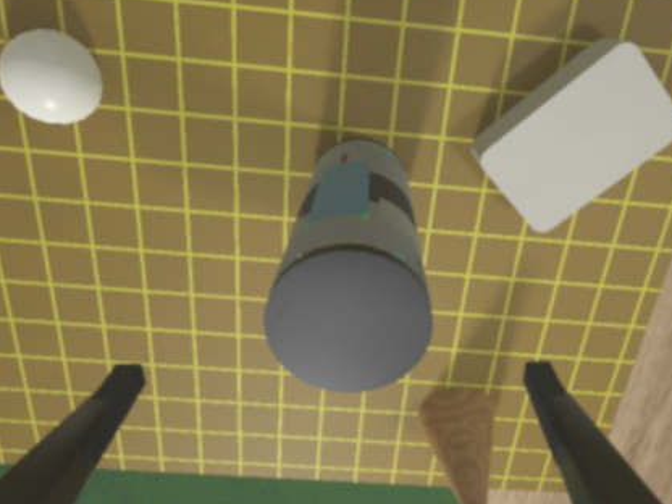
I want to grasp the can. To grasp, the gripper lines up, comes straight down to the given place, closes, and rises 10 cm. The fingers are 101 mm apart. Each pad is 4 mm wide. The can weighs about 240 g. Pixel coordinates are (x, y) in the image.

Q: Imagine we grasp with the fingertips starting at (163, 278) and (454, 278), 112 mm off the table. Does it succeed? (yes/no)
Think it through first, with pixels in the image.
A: Way in: clear.
The fingers overlap it by 22 mm from their tips.
Width at the pads: 55 mm
Once gripped, the pads press on it about 5° from head-on.
Weight: about 240 g
Center of mass: (356, 235), 5 mm horizontally from the middle of where it's gripped
The pads can hold that.
Answer: yes
